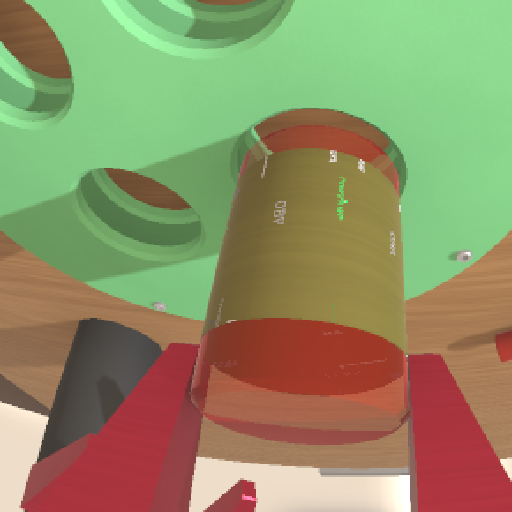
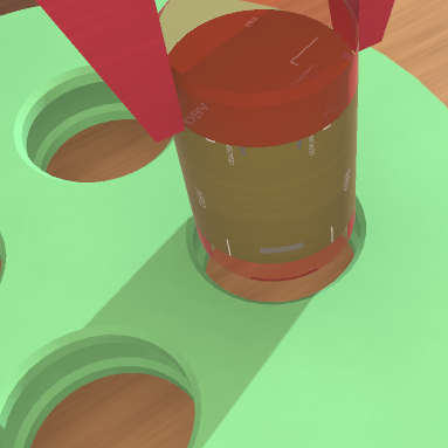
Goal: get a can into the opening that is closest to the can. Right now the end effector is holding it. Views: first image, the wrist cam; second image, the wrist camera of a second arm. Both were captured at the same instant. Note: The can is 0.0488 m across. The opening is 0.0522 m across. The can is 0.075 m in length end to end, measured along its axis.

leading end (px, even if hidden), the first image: [319, 180]
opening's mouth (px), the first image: [317, 177]
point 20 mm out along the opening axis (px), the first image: [312, 227]
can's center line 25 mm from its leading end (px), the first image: [313, 245]
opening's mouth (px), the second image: [276, 227]
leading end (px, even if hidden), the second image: [276, 218]
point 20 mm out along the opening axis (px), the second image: [271, 186]
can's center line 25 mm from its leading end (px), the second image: [270, 166]
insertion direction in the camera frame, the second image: [-0.03, 0.57, 0.82]
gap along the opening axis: 2 mm
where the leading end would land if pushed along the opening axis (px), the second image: [277, 223]
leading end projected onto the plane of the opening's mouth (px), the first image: [320, 174]
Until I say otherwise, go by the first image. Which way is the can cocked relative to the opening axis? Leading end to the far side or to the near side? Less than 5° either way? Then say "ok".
ok
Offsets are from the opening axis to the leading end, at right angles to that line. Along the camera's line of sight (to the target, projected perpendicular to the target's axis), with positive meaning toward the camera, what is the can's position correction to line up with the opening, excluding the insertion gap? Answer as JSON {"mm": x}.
{"mm": -1}
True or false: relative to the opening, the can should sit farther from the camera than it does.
True
